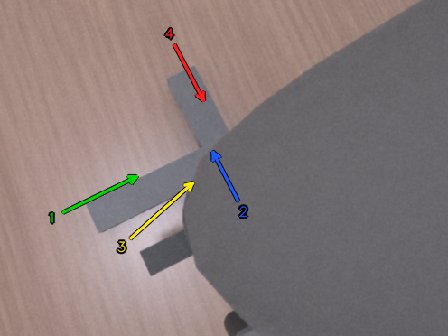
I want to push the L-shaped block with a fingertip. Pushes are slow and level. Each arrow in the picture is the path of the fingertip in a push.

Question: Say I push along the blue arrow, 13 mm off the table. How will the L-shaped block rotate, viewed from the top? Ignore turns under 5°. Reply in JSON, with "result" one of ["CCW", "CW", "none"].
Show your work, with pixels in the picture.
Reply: The push goes from (238, 200) to (213, 152).
In the picture, it goes mostly up.
The center of mass is at (177, 158).
The push's line passes right of the center of mass.
Pushing up, right of the center of mass, turns it counterclockwise.
Answer: {"result": "CCW"}
